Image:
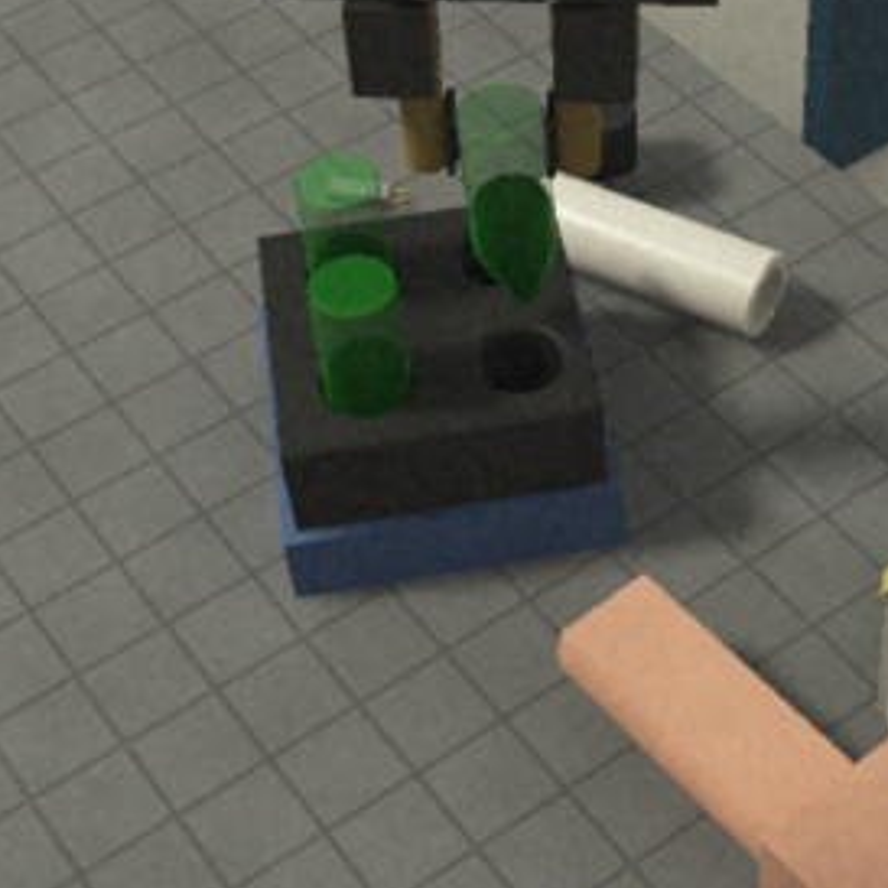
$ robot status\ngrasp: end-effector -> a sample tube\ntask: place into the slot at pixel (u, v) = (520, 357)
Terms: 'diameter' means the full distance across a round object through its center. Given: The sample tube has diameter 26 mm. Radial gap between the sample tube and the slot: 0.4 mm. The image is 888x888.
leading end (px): (525, 298)
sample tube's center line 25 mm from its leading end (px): (516, 239)
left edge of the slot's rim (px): (477, 361)
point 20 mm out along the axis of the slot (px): (516, 311)
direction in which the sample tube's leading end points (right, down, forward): [0.08, 0.67, 0.74]
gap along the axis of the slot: 9 mm
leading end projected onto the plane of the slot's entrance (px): (527, 318)
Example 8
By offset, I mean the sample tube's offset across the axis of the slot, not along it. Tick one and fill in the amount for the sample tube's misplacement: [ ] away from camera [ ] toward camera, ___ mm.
Away from camera, 17 mm
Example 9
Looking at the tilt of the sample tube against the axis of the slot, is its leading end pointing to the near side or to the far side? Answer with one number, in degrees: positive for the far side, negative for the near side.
-1
